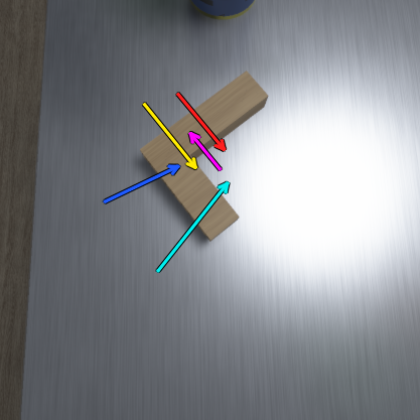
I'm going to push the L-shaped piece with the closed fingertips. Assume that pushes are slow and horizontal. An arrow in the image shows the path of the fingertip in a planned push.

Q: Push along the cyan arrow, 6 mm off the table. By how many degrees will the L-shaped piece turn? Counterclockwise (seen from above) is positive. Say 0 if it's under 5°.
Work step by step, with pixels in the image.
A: The push goes from (158, 270) to (227, 183).
In the image, it goes mostly up.
The center of mass is at (203, 152).
The push's line passes right of the center of mass.
Pushing up, right of the center of mass, turns it counterclockwise.
Answer: 39
